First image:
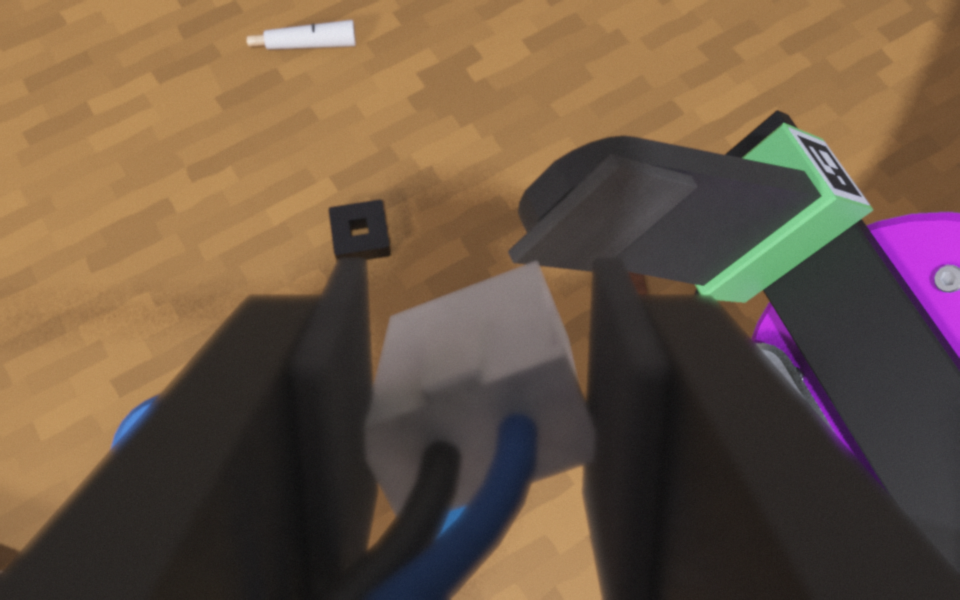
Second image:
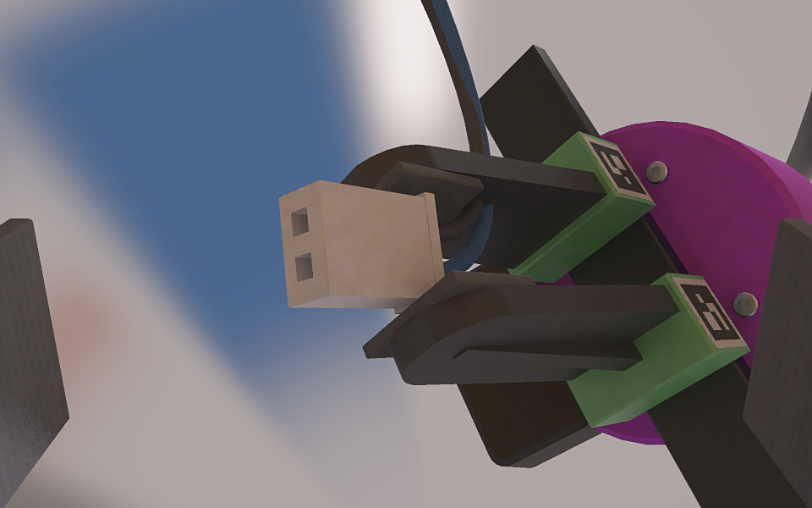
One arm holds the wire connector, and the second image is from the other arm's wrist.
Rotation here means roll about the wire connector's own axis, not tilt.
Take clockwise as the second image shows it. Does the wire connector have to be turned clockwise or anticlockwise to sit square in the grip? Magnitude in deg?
anticlockwise, 22 degrees
